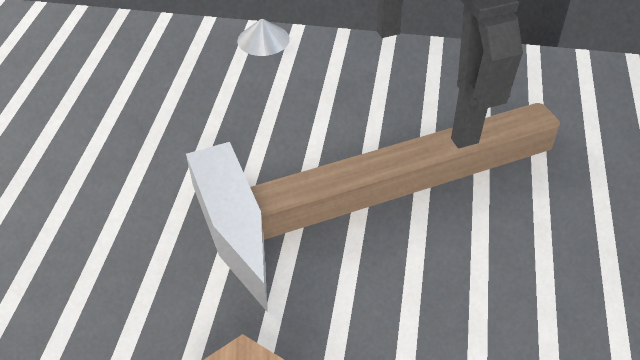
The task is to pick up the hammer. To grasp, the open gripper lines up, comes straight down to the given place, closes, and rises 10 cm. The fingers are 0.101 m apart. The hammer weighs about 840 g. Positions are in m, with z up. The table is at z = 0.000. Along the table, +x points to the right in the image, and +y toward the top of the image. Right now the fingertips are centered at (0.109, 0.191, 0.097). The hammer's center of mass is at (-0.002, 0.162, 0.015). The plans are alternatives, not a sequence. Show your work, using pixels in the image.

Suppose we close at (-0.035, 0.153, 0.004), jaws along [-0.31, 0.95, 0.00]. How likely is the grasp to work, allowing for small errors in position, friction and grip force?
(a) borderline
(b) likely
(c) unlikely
Open fingertips: (189, 176) and (220, 287)
Their height above the table: 0.004 m
Way in: clear.
The fingers overlap it by 0.028 m from their tips.
They meet a corner or a slope.
That's too steep for friction to hold.
Answer: c

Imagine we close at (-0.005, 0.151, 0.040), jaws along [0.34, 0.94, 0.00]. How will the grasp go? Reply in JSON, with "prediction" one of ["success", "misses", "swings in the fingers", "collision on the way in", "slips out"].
Open fingertips: (208, 254) and (273, 142)
Their height above the table: 0.040 m
Way in: clear.
Between the pads: nothing. They close 0.008 m short of it.
Answer: {"prediction": "misses"}
